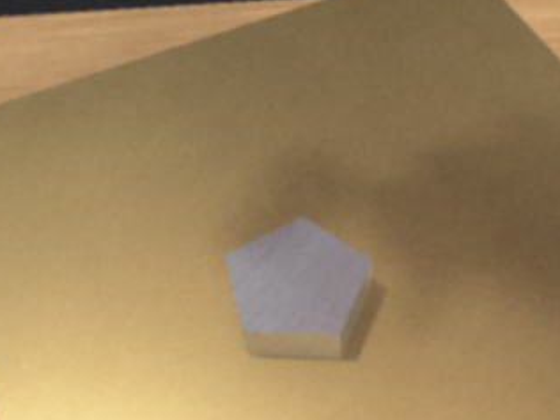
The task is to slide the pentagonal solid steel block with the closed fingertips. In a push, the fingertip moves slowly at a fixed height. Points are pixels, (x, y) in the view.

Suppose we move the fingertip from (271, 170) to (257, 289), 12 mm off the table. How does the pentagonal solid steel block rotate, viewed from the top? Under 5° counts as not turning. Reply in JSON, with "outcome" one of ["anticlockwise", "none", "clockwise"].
{"outcome": "anticlockwise"}
